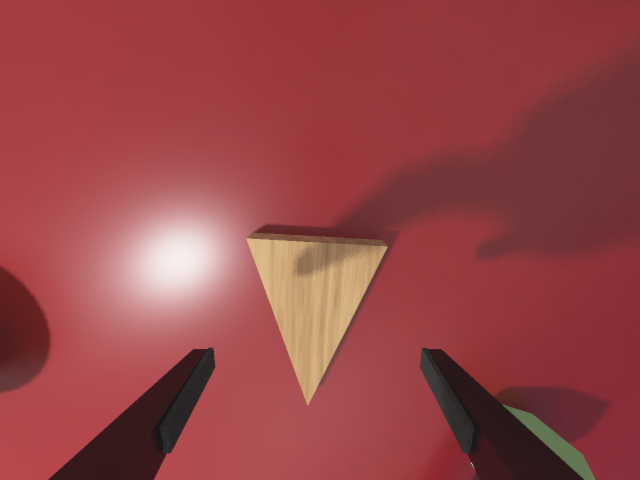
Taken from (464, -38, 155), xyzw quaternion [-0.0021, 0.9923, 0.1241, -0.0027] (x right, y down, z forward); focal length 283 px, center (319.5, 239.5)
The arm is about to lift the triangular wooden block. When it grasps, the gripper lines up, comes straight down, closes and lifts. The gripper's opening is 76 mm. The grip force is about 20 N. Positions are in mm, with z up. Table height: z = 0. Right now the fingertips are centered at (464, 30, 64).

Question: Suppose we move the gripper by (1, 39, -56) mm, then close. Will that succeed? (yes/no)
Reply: yes
